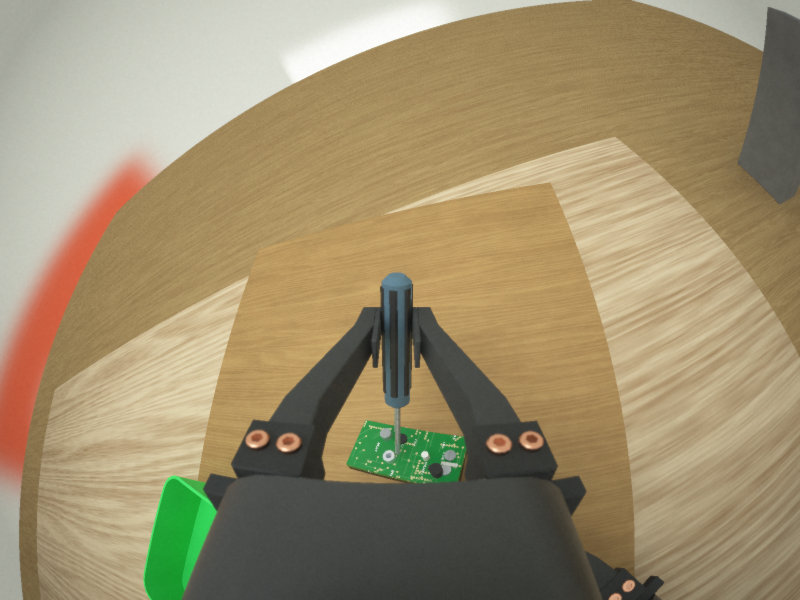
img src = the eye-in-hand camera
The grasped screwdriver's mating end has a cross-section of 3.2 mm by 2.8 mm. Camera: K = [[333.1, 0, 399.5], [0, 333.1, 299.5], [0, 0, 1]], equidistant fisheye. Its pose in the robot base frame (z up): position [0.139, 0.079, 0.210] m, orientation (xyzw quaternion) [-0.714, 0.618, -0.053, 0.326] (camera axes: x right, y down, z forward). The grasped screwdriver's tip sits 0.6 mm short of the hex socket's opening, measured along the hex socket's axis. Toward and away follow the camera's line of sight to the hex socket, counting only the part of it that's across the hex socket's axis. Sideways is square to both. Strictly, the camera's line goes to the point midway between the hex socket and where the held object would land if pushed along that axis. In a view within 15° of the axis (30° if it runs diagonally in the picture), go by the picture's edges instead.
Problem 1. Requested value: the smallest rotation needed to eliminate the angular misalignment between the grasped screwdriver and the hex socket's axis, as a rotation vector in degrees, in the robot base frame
[-7, -21, 2]

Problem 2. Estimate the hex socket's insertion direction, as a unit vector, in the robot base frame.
[-0.29, 0.00, -0.96]

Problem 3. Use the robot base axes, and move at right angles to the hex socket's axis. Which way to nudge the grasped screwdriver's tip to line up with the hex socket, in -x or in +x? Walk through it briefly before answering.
Move right ≈ -5.5 mm, along [0.73, -0.65, -0.22]
Move away from the camera ≈ 2.3 mm, along [0.62, 0.76, -0.19]
x: -5.5 × 0.73 + 2.3 × 0.62 = -2.6 mm
Final answer: -x

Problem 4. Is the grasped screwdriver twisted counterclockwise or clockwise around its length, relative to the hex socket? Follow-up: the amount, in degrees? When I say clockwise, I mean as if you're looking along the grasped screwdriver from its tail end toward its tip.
Unclear from this view: probably between 37° clockwise and 15° counterclockwise. I'd look again from closer, or from another side.

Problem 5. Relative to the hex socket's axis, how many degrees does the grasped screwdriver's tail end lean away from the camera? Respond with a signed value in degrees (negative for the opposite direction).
8

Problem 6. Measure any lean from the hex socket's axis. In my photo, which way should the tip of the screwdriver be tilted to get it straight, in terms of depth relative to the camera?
Away from the camera

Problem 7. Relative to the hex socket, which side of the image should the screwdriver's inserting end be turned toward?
Right

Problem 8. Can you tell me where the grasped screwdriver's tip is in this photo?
[397, 453]

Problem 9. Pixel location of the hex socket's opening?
[388, 455]

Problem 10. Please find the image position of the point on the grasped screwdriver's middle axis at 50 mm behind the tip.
[397, 389]

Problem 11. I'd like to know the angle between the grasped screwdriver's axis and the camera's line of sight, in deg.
42°

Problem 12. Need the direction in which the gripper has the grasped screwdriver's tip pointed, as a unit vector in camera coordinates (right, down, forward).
[0.00, 0.93, 0.37]

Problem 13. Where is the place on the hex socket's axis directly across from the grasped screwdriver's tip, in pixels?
[388, 455]

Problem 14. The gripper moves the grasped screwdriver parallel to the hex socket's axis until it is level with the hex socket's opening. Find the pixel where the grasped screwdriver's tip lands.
[397, 453]
